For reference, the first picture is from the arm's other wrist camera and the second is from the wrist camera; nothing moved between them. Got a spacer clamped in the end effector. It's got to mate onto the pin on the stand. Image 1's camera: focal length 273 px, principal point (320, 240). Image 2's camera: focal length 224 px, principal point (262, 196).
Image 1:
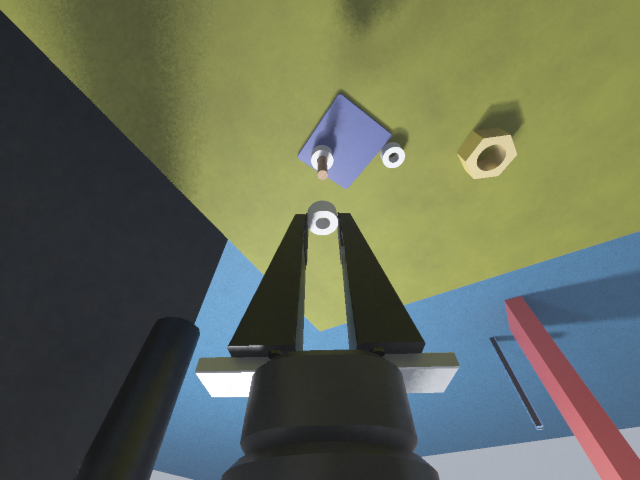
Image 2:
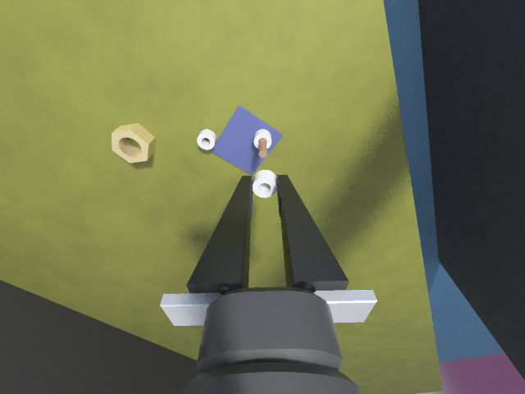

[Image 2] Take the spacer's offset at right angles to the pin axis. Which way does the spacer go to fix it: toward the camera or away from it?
Away from the camera, 3.3 mm.
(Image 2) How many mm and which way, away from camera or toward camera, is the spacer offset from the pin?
3.3 mm toward the camera.
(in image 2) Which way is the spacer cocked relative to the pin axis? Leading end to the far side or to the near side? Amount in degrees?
Far side, 1 degree
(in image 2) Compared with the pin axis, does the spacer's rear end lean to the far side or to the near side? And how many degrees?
Near side, 1 degree
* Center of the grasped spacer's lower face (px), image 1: (321, 212)
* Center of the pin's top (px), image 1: (322, 175)
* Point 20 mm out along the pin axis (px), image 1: (323, 186)
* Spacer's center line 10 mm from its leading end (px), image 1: (322, 221)
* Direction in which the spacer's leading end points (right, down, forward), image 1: [-0.05, -0.65, 0.76]
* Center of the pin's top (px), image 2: (262, 154)
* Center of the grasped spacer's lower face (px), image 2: (265, 179)
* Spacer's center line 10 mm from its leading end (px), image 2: (264, 186)
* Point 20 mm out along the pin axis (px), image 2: (263, 164)
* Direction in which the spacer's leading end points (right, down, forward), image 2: [0.03, -0.62, 0.79]
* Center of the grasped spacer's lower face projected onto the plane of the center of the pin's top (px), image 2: (264, 151)
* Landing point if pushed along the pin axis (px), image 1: (321, 178)
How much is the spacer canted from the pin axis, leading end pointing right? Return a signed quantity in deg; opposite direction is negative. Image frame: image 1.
-2
